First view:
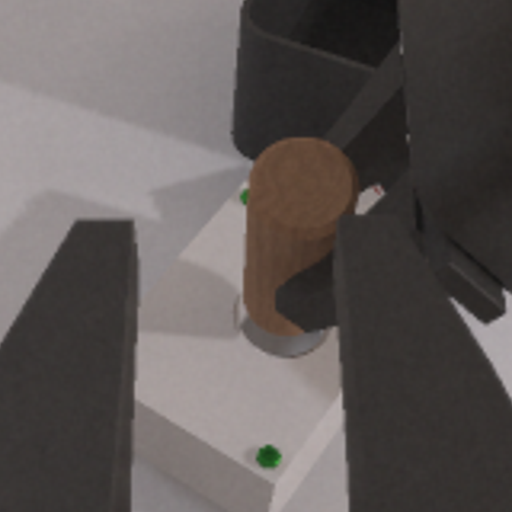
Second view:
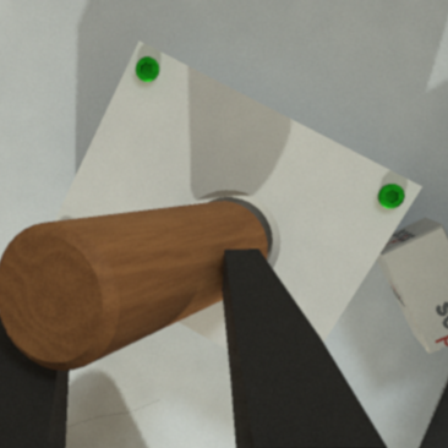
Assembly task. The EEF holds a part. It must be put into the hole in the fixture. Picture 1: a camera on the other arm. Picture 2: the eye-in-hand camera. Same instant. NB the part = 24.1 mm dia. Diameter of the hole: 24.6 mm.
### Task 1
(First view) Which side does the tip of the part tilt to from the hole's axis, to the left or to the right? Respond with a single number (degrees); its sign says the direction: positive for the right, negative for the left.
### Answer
0
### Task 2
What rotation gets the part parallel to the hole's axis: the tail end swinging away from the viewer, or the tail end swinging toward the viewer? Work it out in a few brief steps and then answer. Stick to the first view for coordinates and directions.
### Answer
If it were straight, the part would be seen about 35° from end-on
It's seen about 18° from end-on
Its tail end leans 35 - 18 = 17° toward the viewer, so its tip points away from the viewer
Final answer: away
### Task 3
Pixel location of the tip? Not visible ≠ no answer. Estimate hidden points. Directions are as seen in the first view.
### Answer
[285, 296]
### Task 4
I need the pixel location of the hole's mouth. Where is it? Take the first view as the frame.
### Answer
[282, 315]
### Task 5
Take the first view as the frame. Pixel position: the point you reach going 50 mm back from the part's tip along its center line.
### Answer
[296, 231]
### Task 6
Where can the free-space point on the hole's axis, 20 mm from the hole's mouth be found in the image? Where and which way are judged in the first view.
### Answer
[289, 274]
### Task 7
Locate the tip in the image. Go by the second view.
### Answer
[224, 247]
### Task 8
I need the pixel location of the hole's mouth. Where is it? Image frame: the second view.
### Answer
[226, 242]
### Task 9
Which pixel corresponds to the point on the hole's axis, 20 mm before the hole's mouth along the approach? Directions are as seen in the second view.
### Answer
[221, 253]
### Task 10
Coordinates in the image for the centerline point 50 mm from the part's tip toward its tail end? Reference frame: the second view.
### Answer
[132, 274]
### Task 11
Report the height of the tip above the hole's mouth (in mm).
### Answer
9.6 mm
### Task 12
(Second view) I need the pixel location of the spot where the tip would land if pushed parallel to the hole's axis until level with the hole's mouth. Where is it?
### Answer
[226, 242]
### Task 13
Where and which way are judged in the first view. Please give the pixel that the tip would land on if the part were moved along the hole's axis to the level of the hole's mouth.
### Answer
[282, 315]
